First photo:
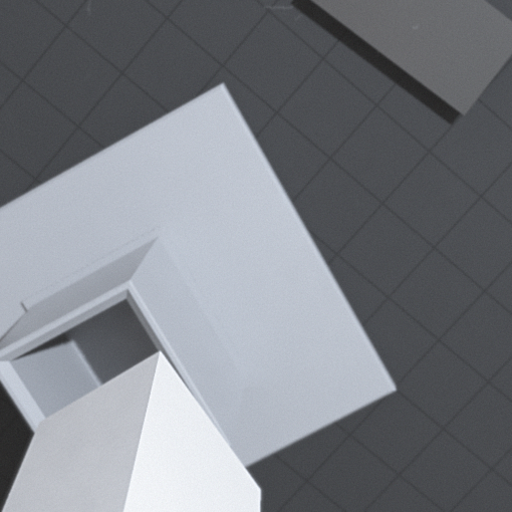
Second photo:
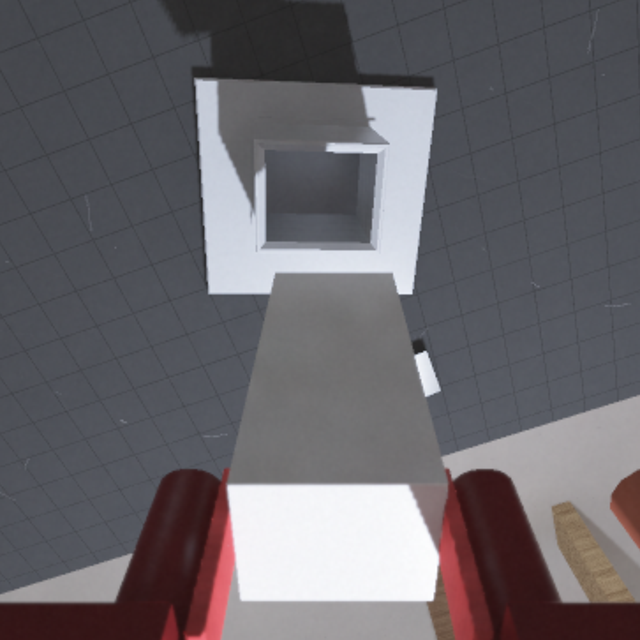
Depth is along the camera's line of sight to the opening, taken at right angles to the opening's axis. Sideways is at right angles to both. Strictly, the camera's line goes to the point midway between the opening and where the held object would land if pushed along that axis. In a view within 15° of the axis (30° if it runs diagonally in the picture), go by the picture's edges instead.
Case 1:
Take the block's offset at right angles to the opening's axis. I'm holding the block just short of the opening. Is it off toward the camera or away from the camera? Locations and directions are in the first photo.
It's off toward the camera.
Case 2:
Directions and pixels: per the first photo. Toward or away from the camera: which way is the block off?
Toward the camera
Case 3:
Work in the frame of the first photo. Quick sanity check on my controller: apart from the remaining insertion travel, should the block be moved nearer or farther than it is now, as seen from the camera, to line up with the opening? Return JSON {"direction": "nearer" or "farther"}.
{"direction": "farther"}
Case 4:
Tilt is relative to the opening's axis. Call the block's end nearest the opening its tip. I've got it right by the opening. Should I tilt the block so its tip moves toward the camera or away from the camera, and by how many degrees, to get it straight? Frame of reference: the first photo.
Tip away from the camera, 3°
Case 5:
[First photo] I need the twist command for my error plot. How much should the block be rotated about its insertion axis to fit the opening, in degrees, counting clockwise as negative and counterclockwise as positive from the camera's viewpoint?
-3°
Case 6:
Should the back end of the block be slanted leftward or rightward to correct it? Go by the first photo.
It should be slanted leftward.
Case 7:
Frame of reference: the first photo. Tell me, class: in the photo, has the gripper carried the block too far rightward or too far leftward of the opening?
It has carried it too far rightward.
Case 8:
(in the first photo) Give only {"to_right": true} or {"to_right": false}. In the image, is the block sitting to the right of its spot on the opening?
{"to_right": true}
